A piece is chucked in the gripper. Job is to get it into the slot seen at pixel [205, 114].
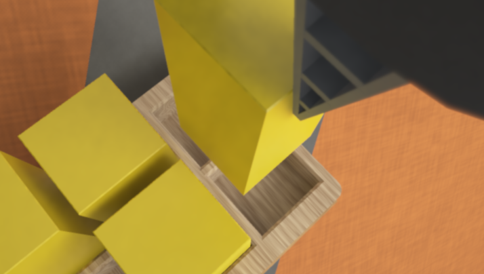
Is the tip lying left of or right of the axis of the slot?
right

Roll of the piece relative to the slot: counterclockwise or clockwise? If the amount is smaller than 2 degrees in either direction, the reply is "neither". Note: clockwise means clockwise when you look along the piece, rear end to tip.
neither

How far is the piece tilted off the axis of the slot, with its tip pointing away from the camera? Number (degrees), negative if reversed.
-3.3

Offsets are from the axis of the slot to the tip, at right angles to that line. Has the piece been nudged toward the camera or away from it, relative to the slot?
Toward it

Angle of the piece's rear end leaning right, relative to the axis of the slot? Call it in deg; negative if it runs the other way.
+5.1

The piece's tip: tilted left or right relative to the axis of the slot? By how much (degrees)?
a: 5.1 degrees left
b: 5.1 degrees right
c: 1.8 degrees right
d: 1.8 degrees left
a
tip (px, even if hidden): (246, 131)
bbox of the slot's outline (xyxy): [151, 66, 258, 166]
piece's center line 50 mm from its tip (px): (256, 78)
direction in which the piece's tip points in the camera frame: [-0.12, 0.37, 0.92]
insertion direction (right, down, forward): [-0.04, 0.31, 0.95]
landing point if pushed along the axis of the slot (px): (246, 156)
